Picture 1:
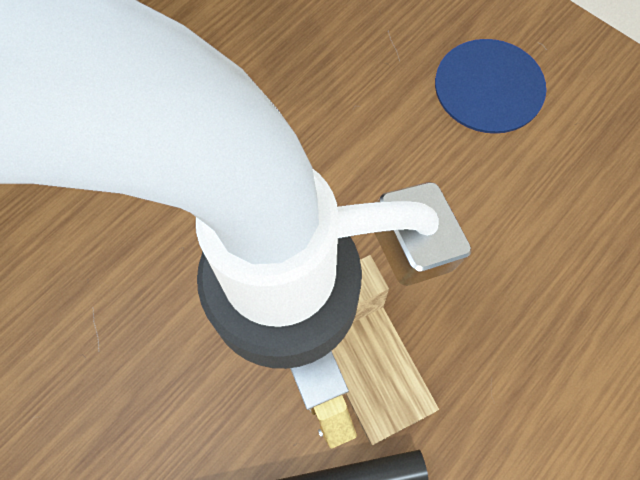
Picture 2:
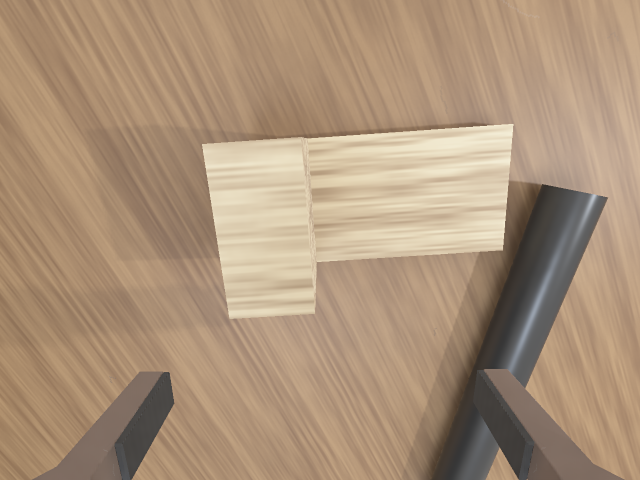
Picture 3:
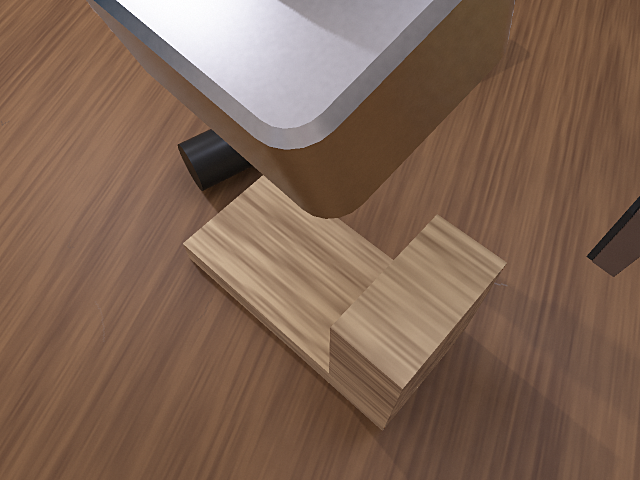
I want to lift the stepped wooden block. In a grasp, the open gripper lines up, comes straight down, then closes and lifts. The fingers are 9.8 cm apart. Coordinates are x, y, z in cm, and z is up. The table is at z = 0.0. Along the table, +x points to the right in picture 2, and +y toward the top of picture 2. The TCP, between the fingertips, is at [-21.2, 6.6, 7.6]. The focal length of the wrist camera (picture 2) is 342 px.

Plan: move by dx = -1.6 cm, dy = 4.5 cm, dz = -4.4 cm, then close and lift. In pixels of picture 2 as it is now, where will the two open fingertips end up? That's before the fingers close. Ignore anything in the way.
[165, 222] and [403, 219]

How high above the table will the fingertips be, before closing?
3.2 cm

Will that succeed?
Yes

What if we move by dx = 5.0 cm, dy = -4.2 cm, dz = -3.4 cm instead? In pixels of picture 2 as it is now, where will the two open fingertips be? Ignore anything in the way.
[323, 413] and [539, 411]

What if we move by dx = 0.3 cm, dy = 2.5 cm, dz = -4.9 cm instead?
[218, 264] and [440, 262]
